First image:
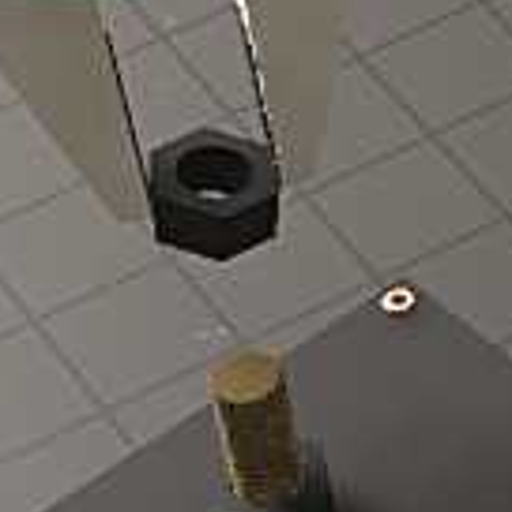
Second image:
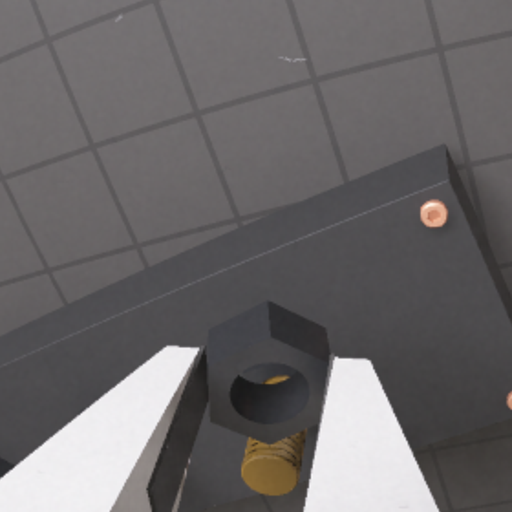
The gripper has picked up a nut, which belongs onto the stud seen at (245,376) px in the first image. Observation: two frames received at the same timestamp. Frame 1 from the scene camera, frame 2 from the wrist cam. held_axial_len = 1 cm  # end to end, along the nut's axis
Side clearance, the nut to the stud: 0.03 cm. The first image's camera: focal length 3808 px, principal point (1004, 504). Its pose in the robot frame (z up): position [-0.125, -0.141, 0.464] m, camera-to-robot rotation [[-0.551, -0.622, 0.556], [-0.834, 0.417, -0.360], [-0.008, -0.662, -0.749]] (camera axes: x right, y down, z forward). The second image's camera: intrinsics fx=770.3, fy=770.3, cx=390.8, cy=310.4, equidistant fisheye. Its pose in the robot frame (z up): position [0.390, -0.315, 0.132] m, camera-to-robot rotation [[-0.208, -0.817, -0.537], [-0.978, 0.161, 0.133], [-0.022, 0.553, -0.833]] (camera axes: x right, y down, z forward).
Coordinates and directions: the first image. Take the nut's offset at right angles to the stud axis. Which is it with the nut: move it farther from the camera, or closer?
Move it closer to the camera, 33.5 mm.
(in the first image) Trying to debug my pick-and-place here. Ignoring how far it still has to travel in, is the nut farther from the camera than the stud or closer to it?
Farther
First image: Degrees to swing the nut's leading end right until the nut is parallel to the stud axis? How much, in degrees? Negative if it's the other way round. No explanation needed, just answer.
11
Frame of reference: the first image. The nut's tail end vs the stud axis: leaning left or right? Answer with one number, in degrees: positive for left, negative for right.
-11
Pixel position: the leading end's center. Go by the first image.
(212, 218)
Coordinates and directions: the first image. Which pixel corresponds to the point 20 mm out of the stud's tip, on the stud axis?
(224, 288)
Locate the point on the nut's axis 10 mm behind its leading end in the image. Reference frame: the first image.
(214, 172)
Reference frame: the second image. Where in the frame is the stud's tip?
(269, 477)
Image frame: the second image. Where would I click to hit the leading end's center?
(266, 354)
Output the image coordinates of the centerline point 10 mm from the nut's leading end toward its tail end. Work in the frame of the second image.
(269, 393)
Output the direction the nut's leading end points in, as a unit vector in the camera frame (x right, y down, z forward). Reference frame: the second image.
[-0.17, -0.56, 0.81]
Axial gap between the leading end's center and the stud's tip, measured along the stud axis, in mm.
3.9 mm
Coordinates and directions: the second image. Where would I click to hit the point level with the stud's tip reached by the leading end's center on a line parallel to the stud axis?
(270, 341)
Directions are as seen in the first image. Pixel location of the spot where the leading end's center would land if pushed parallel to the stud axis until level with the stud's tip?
(216, 235)
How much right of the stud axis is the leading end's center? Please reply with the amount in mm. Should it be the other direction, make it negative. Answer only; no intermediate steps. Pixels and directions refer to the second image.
-5.2
